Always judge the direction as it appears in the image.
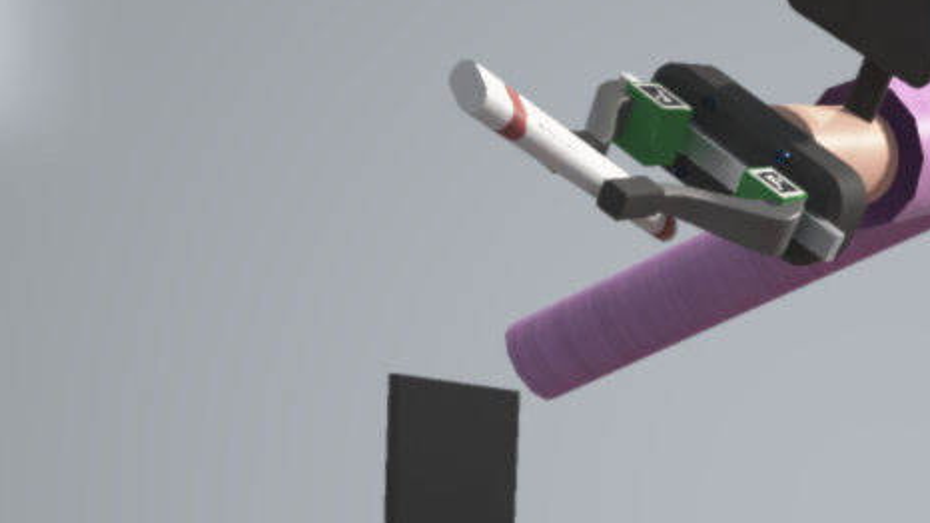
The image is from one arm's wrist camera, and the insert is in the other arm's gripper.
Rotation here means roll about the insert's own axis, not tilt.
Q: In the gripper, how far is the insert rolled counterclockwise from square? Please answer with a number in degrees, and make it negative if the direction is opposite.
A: -23
